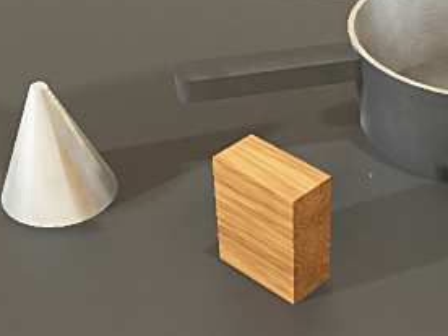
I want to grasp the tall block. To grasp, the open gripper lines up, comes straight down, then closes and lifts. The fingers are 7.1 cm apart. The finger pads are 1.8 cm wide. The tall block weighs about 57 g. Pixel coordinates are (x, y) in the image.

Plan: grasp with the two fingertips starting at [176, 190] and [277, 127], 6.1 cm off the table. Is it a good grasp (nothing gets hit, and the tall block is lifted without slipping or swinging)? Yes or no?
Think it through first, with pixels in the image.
Way in: clear.
The fingers overlap it by 0.5 cm from their tips.
Width at the pads: 2.6 cm
Once gripped, the pads press on it head-on.
Weight: about 57 g
Center of mass: [272, 219], 2.3 cm horizontally from the middle of where it's gripped
The pads can hold that.
Answer: Yes
